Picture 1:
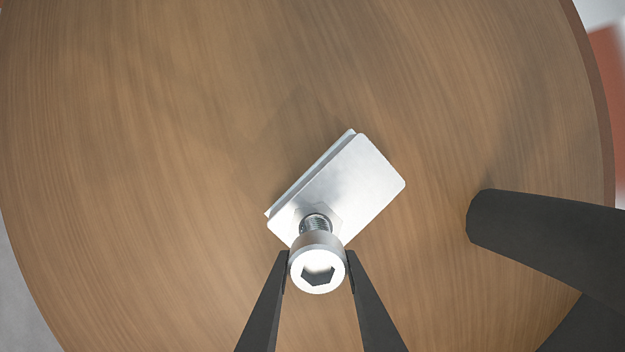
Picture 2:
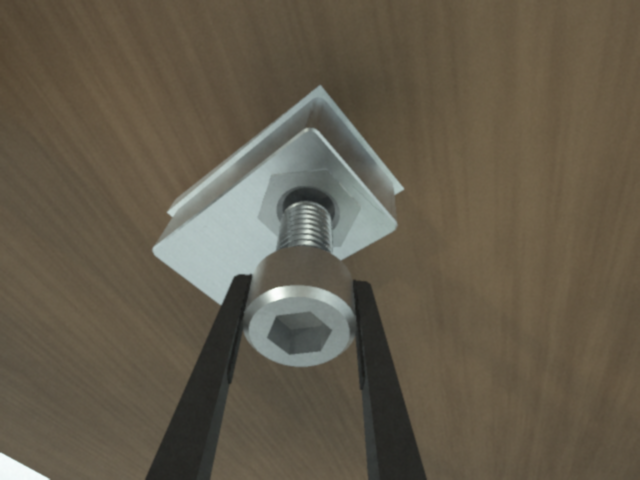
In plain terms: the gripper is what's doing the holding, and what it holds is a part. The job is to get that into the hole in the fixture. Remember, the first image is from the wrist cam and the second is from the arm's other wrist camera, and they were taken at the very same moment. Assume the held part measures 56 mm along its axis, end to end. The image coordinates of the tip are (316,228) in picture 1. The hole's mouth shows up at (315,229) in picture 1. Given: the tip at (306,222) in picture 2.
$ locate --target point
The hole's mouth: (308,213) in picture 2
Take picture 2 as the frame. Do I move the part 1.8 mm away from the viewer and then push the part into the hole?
No. That move goes the wrong way. Swing the part's rear end 4 degrees to the left and 5 degrees away from the viewer, pivoting on its tip. Shift the part 1.8 mm toward the viewer. Then push it straight in.
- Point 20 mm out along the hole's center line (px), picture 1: (318,239)
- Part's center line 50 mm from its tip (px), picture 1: (317,266)
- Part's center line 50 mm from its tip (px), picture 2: (300,317)
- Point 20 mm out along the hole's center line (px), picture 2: (301,246)
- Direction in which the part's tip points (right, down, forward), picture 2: [0.01, -0.57, 0.82]
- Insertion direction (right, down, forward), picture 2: [0.09, -0.62, 0.78]
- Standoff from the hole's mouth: 3.5 mm
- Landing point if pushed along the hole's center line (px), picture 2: (307,217)
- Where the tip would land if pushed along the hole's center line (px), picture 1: (315,226)
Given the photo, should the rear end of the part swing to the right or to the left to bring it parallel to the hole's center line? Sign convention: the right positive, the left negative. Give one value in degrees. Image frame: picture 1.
5
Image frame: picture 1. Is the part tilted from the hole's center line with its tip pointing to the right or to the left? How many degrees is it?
Right, 5 degrees
